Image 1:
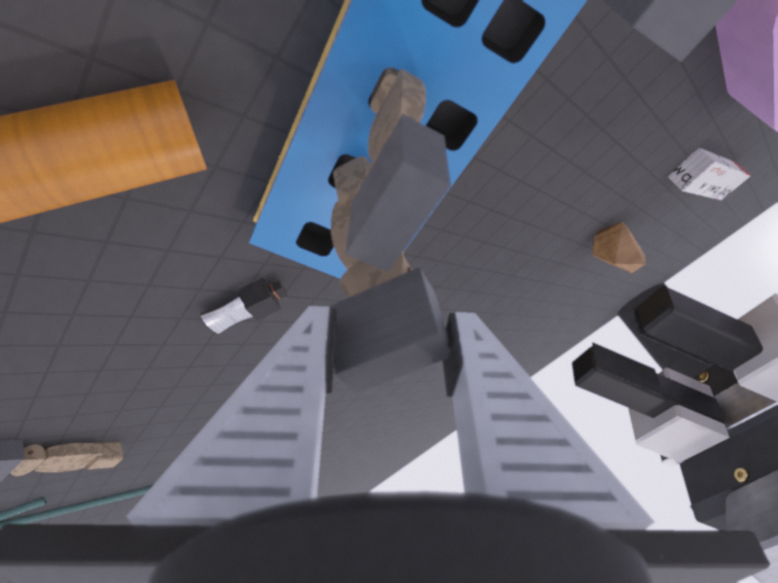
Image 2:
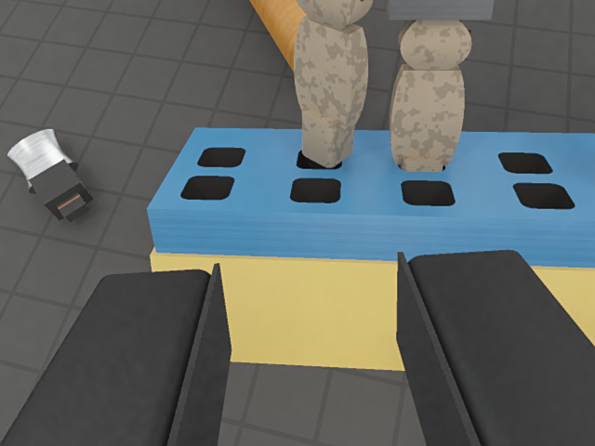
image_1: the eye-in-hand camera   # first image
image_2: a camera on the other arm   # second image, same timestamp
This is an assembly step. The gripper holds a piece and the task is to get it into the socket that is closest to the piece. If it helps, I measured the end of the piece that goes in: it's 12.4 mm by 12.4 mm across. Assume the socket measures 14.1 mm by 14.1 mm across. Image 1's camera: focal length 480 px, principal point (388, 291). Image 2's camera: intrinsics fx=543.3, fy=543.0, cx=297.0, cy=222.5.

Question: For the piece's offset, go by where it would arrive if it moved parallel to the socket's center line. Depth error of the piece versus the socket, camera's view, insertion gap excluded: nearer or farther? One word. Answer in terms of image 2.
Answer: nearer
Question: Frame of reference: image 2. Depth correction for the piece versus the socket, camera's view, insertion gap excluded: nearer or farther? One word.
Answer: farther
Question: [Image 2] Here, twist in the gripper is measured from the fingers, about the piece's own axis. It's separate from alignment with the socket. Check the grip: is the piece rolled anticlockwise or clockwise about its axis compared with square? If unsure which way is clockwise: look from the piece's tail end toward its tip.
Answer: Anticlockwise
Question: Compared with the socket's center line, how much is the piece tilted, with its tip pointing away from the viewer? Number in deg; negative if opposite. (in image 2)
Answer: 10.8
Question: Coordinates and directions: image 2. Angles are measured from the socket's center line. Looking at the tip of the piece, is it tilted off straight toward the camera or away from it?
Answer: Away
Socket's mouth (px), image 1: (352, 176)
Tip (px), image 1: (356, 175)
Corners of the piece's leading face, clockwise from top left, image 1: (332, 170), (364, 154), (379, 180), (349, 195)
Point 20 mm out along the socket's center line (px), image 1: (347, 210)
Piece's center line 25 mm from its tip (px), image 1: (366, 223)
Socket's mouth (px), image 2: (319, 158)
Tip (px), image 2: (327, 152)
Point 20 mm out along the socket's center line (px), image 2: (319, 97)
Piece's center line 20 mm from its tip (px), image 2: (329, 96)
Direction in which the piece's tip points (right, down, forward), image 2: [0.01, 0.72, 0.70]
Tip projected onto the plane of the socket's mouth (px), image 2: (327, 159)
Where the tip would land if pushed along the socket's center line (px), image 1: (356, 171)
